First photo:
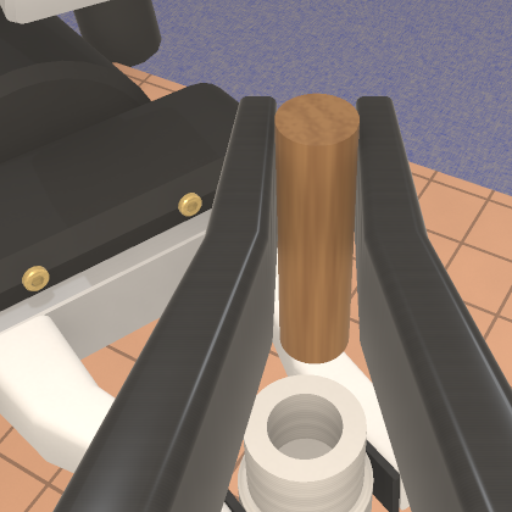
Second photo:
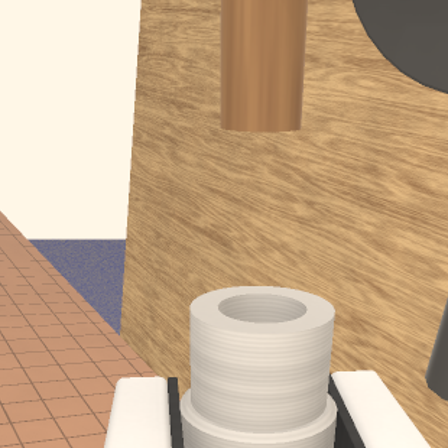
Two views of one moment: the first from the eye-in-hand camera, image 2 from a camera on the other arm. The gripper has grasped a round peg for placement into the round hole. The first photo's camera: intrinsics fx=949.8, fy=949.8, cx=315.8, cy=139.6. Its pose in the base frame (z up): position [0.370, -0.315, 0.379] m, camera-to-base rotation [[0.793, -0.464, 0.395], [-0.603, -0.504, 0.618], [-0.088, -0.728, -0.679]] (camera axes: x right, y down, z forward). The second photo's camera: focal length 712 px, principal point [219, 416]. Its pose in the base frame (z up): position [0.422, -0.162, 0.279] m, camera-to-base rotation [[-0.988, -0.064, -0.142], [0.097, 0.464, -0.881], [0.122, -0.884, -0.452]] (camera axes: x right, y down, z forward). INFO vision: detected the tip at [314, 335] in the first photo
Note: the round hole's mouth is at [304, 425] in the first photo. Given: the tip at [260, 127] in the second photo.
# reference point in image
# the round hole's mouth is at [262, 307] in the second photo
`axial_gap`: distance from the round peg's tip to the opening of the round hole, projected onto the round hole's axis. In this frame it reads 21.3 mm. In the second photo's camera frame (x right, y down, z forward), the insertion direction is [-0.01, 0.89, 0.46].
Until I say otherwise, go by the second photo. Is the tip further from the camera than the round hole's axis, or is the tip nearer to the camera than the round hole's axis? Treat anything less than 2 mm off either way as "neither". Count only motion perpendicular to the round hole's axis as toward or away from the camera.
neither
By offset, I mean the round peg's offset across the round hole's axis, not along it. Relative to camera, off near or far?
Far
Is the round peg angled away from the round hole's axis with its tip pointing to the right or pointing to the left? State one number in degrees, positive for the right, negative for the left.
0
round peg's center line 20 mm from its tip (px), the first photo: [315, 230]
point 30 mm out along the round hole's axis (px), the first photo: [303, 289]
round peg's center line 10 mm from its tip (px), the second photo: [263, 29]
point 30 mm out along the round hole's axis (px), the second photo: [273, 43]
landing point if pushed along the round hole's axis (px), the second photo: [254, 304]
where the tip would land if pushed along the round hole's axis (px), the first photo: [314, 428]
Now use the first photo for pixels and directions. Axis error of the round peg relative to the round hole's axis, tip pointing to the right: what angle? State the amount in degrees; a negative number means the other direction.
-1
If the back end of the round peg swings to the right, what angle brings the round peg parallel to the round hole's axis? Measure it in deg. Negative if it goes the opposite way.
-1
